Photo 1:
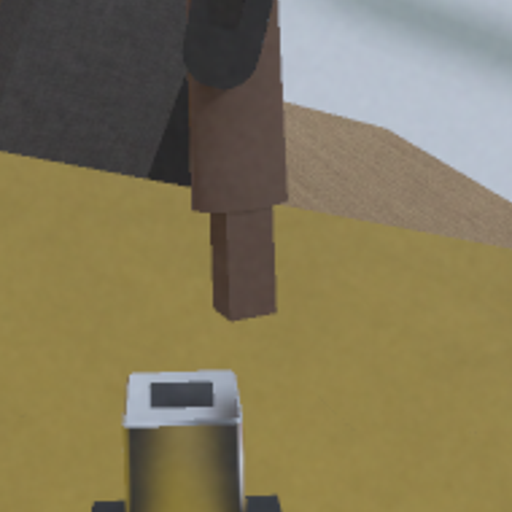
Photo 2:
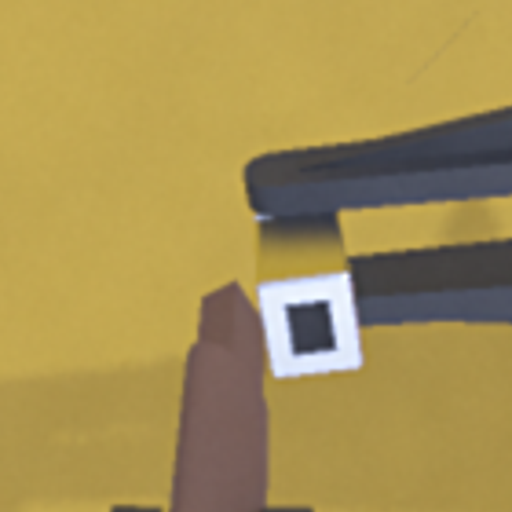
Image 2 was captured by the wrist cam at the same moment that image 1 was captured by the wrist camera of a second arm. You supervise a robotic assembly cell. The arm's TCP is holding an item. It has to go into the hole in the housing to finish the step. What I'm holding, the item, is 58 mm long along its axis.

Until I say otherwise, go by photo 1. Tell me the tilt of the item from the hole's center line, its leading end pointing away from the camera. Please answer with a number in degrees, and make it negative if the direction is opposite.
-3
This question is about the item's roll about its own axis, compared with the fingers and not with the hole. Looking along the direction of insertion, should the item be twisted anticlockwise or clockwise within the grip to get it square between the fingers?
clockwise
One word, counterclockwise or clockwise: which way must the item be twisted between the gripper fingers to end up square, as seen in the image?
clockwise
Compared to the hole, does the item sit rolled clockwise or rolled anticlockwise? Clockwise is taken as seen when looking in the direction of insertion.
Anticlockwise
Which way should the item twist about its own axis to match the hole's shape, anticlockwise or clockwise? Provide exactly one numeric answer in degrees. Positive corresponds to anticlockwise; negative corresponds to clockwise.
-22
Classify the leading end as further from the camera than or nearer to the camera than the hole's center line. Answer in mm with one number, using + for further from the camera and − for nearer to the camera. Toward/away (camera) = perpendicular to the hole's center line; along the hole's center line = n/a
8.9
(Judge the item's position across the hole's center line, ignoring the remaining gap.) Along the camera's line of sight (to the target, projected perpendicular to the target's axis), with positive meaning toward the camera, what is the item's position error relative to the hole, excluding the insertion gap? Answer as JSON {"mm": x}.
{"mm": -8.9}
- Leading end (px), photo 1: (244, 311)
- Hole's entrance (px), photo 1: (181, 394)
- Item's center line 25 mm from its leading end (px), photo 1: (237, 116)
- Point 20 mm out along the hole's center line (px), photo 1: (175, 226)
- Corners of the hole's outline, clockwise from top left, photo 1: (150, 383), (212, 381), (214, 406), (149, 408)
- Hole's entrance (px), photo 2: (310, 328)
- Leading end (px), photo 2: (233, 308)
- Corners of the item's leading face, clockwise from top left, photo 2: (201, 295), (236, 278), (265, 321), (230, 338)
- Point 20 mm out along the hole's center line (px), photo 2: (324, 450)
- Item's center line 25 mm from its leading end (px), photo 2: (222, 473)
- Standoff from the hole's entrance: 6.0 mm
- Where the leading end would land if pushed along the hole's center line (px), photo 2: (233, 277)
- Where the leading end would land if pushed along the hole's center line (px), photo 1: (246, 358)
